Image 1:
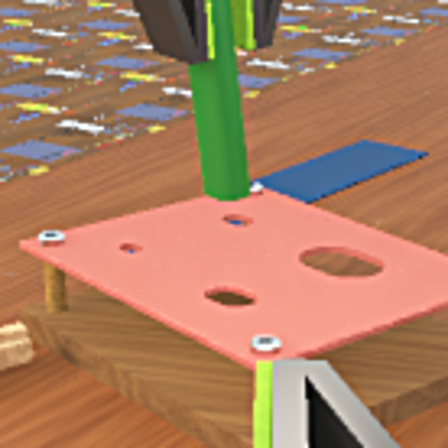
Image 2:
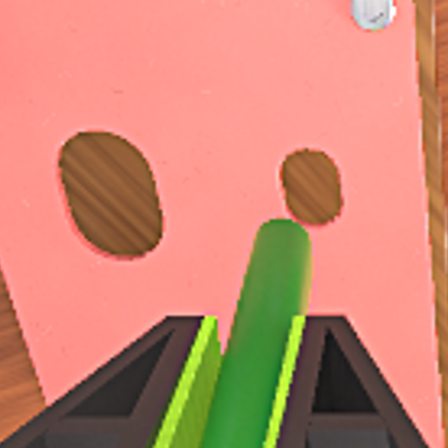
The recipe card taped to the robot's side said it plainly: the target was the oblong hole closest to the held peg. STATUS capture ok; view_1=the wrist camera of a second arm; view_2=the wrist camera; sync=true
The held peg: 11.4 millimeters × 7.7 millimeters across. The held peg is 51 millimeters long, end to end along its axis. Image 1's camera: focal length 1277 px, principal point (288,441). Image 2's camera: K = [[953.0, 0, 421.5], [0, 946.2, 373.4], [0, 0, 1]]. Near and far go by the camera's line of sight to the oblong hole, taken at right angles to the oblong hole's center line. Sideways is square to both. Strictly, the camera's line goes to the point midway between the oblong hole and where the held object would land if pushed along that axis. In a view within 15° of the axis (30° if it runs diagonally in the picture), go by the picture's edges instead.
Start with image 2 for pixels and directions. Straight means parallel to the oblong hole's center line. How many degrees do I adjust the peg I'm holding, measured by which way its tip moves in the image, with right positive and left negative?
6°

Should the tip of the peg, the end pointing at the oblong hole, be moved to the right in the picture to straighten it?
Yes

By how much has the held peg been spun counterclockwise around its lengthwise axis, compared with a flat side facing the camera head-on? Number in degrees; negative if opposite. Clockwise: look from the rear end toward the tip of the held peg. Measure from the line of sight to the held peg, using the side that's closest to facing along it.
15
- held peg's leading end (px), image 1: (227,192)
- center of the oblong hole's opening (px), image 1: (231,295)
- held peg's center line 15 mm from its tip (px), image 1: (219,122)
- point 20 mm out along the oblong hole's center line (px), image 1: (229,205)
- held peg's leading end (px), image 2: (284,256)
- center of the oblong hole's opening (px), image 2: (310,190)
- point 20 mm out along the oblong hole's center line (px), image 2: (286,243)
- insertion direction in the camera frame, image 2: [0.07, -0.54, 0.84]
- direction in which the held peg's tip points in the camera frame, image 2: [-0.03, -0.55, 0.83]
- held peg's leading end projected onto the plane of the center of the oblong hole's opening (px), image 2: (311,193)
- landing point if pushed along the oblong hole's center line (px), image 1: (229,294)
